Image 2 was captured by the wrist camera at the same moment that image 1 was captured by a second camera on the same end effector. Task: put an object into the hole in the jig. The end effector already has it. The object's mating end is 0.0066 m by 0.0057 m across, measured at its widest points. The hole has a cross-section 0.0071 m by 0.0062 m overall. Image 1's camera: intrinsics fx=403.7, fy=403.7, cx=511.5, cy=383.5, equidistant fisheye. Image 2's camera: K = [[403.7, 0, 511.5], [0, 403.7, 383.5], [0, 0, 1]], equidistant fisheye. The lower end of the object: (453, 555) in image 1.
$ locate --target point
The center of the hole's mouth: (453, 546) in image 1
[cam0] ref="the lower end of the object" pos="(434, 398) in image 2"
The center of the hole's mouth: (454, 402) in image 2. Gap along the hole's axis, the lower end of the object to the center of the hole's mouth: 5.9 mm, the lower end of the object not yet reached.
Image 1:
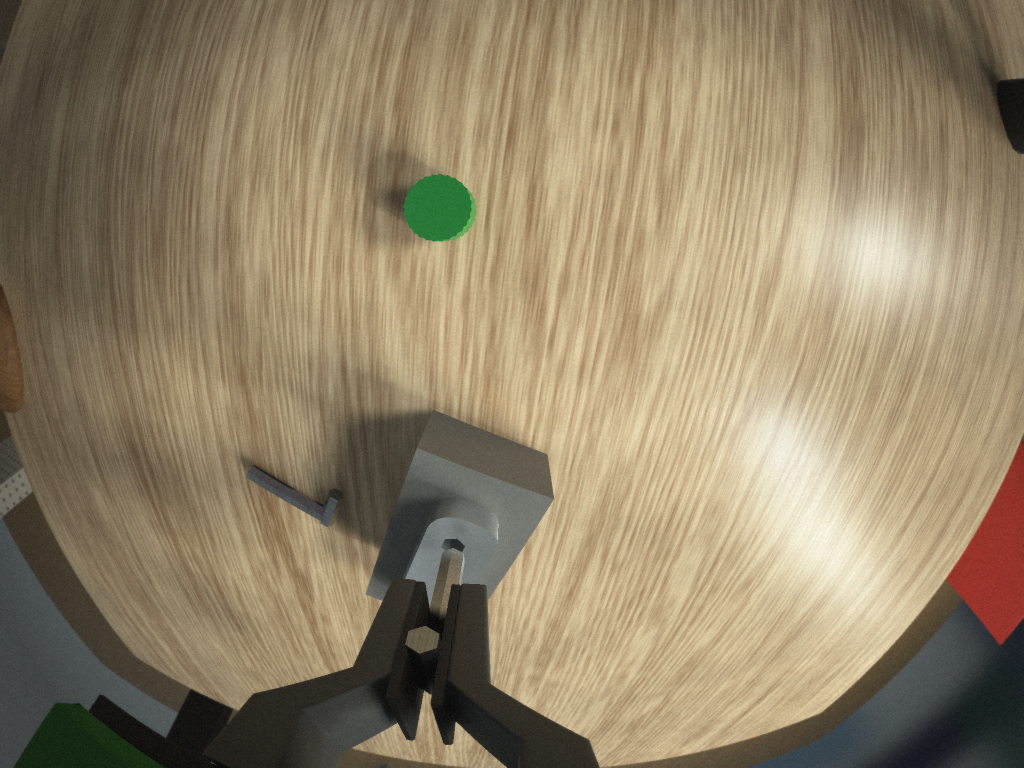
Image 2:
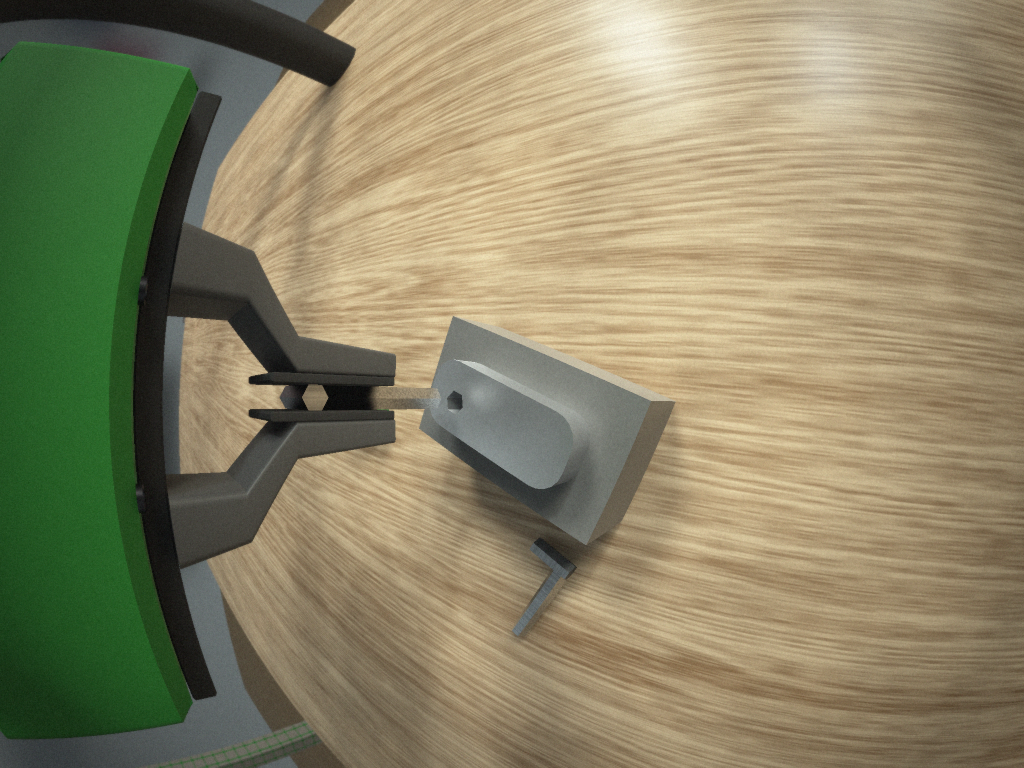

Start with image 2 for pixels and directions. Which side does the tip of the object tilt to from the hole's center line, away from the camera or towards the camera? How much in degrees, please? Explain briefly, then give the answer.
If it were straight, the object would be seen about 48° from end-on
It's seen about 50° from end-on
Its back end leans 50 - 48 = 2° away from the camera, so its tip points towards the camera
So: towards, 2°

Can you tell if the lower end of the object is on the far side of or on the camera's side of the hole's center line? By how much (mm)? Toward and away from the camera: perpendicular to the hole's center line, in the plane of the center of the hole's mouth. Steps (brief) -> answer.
Image 2: tip at (434, 398), hole at (454, 402)
Image 1: tip at (453, 555), hole at (453, 546)
Let g be the gap along the axis, d the offset away from image 2's camera, and s the offset downward in image 2
s ≈ -1.1 mm
In image 2 it looks 5.8 mm out along the axis: 0.71 g + 0.71 d = 5.8
In image 1 it looks 2.4 mm out along the axis: 0.7 g - 0.7 d + 0.13 s = 2.4
Solving: g = 5.9 mm, d = 2.3 mm
So: far side, 2.3 mm

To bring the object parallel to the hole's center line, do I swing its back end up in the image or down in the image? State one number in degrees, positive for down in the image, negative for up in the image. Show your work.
Tip at (434, 398)
30 mm back along its center line: (339, 397)
If it were straight, that would be at (342, 396)
The difference has a component of 1.8 px down in the image
At about 4.23 px/mm, that's 1.8 / 4.23 = 0.4 mm
Its back end leans asin(0.4 / 30) = 1° that way, so its tip points up in the image
So: -1

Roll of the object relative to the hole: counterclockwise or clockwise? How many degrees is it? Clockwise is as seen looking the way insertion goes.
counterclockwise, 23°

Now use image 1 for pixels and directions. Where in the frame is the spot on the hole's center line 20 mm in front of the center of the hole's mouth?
(444, 600)

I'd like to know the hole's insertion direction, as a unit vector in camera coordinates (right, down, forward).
[0.00, -0.36, 0.93]

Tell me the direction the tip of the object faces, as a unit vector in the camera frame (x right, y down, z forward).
[0.01, -0.32, 0.95]

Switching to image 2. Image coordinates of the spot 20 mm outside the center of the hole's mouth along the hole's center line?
(400, 401)

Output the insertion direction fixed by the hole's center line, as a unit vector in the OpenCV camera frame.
[0.60, 0.04, 0.80]

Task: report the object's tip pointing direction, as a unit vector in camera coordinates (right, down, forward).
[0.63, 0.03, 0.77]

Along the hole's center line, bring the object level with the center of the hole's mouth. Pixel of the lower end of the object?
(449, 398)

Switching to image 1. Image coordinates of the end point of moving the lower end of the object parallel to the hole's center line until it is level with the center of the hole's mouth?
(456, 541)

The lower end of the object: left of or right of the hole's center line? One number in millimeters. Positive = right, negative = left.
+0.7
